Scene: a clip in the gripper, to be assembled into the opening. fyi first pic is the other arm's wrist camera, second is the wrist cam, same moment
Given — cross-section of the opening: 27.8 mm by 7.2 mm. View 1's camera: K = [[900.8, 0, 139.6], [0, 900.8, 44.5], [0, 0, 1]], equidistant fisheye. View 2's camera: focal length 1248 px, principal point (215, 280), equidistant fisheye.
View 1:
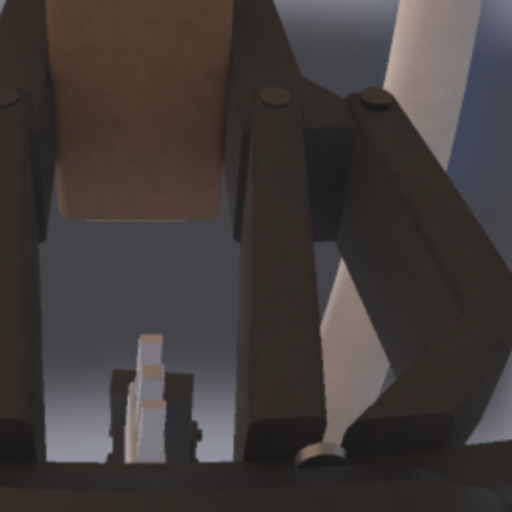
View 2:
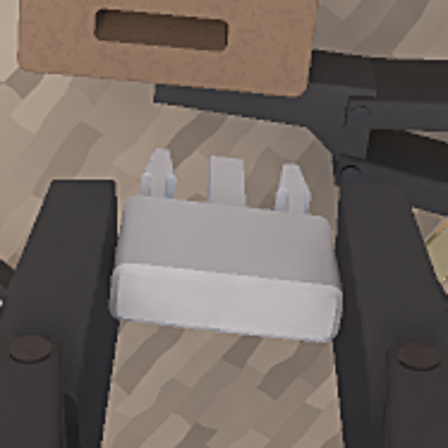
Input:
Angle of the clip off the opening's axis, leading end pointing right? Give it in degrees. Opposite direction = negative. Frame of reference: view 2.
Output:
0
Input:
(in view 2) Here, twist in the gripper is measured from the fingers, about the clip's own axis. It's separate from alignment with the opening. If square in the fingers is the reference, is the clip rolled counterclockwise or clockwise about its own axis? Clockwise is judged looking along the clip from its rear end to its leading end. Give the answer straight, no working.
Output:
clockwise
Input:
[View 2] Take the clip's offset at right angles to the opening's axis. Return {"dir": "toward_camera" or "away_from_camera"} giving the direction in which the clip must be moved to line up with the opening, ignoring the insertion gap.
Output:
{"dir": "toward_camera"}
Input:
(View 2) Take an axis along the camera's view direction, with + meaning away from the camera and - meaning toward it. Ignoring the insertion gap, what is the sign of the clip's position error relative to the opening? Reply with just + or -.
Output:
+
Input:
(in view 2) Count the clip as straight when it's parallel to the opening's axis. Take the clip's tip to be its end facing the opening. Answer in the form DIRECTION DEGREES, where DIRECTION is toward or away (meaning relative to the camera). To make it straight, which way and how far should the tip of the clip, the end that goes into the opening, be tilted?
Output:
toward 3
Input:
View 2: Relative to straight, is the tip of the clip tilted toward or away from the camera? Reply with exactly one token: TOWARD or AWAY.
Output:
AWAY
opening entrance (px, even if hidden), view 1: (151, 121)
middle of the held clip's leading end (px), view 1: (152, 370)
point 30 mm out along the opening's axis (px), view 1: (150, 229)
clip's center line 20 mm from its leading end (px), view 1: (147, 419)
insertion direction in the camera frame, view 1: [0.00, -0.87, -0.50]
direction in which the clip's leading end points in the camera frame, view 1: [0.06, -0.87, -0.49]
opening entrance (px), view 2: (161, 30)
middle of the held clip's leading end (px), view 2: (224, 172)
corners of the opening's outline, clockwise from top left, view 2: (95, 7), (229, 20), (226, 52), (93, 40)
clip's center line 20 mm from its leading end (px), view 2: (225, 224)
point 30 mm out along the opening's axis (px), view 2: (152, 83)
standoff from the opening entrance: 63.4 mm
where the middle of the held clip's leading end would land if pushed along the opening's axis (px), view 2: (227, 39)
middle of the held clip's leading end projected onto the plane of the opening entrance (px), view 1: (155, 162)
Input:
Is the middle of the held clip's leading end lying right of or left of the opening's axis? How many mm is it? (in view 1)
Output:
0.9 mm right
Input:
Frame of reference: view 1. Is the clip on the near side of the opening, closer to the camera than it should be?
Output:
Yes
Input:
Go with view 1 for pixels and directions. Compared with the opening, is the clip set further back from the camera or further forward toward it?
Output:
Further forward
